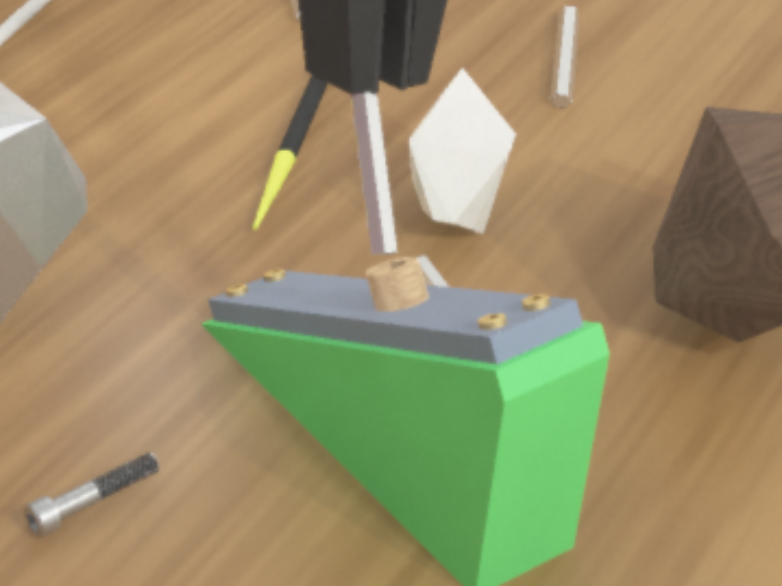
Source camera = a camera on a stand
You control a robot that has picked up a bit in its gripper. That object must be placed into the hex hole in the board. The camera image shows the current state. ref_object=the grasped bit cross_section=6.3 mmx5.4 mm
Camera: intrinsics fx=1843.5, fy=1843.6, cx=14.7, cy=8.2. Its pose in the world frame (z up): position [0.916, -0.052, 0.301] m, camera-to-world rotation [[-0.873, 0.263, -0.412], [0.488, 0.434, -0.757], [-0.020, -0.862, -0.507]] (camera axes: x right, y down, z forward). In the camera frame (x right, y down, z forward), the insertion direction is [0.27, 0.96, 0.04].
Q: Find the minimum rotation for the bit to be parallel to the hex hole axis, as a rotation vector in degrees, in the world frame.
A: [0, 8, 5]
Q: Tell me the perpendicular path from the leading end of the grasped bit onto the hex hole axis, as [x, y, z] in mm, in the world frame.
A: [0.1, 1.6, 1.0]
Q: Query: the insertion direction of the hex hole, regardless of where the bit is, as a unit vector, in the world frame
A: [0.00, 0.52, -0.85]
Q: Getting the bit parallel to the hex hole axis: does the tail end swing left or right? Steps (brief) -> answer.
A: Tip at (384, 253)
30 mm back along its center line: (366, 117)
If it were straight, that would be at (347, 122)
The difference has a component of 19.3 px right
At about 4.63 px/mm, that's 19.3 / 4.63 = 4.2 mm
Its tail end leans asin(4.2 / 30) = 8° that way, so its tip points left
Answer: left
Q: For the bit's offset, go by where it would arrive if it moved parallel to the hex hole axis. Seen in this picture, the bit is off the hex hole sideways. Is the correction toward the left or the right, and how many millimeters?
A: Toward the right, 0.9 mm
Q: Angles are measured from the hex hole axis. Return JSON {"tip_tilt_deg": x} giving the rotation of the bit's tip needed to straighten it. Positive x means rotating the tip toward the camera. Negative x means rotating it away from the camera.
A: {"tip_tilt_deg": -6}
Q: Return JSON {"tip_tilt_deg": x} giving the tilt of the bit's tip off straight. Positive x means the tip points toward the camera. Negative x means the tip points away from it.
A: {"tip_tilt_deg": 6}
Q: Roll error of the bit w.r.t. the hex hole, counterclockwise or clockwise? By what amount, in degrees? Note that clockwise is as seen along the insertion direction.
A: Unclear from this view: somewhere between 17° clockwise and 19° counterclockwise. A closer look or another angle would help.
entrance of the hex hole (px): (391, 265)
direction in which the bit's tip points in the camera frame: [0.12, 0.99, -0.04]
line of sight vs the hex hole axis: 77°
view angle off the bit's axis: 83°
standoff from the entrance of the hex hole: 2.5 mm
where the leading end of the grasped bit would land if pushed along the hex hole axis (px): (387, 264)
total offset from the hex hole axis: 1.9 mm
